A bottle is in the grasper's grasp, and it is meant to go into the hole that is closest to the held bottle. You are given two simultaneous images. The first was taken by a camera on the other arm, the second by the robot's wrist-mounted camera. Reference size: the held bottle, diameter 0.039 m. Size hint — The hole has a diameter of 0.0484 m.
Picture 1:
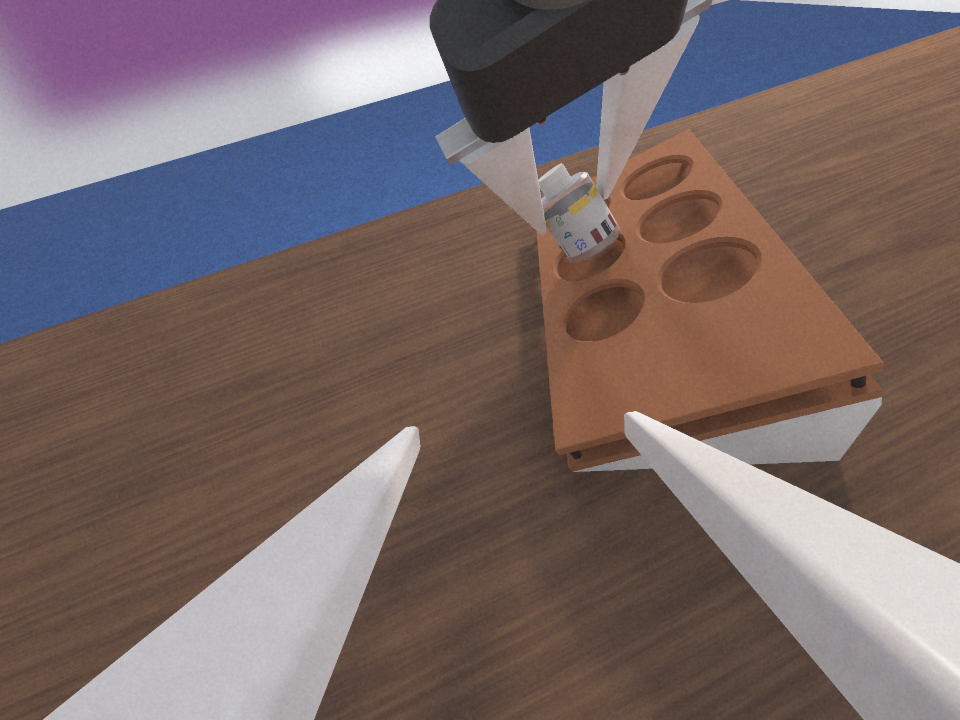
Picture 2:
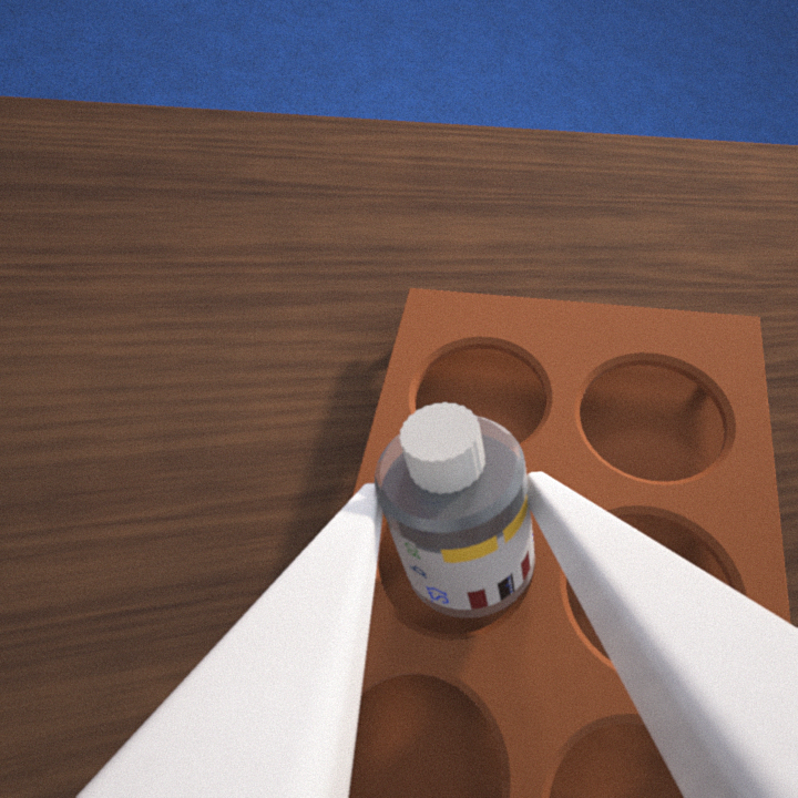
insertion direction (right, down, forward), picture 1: [0.50, 0.62, 0.60]
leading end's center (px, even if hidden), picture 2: (469, 560)
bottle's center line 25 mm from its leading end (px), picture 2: (458, 512)
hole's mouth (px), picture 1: (587, 254)
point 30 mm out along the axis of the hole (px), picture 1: (571, 220)
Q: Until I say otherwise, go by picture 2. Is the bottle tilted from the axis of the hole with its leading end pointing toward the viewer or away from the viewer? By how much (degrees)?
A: toward, 16 deg
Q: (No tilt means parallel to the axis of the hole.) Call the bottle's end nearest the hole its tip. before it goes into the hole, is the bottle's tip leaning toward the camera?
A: yes
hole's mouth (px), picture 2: (450, 552)
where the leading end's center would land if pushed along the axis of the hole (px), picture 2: (470, 565)
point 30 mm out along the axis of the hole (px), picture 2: (444, 520)
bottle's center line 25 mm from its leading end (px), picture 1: (576, 216)
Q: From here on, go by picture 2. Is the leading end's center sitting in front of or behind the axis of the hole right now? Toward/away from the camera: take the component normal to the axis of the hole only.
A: in front
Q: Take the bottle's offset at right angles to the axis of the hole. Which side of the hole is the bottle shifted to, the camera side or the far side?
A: The camera side, 4.6 mm.
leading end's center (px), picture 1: (595, 247)
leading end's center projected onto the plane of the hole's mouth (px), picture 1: (597, 253)
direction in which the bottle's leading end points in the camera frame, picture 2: [0.21, 0.72, 0.66]
